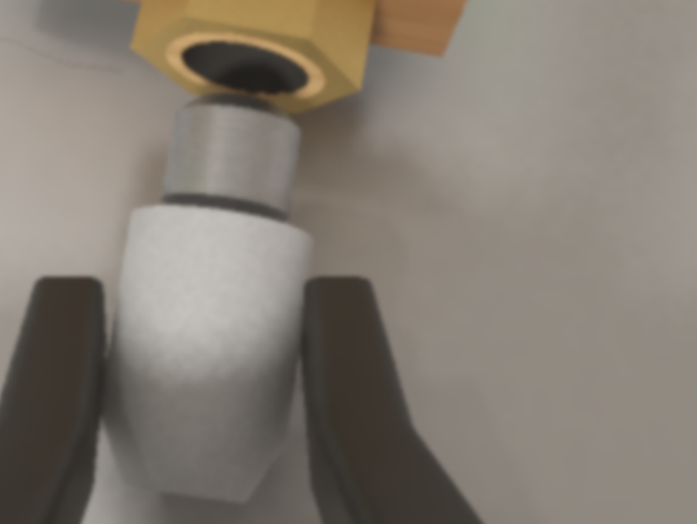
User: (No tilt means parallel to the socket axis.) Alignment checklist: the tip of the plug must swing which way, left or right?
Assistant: right
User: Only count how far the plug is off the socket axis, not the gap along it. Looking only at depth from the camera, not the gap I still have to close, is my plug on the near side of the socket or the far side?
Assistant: It's on the far side.
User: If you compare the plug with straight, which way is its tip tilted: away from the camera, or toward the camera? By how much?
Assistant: Toward the camera, 4 degrees
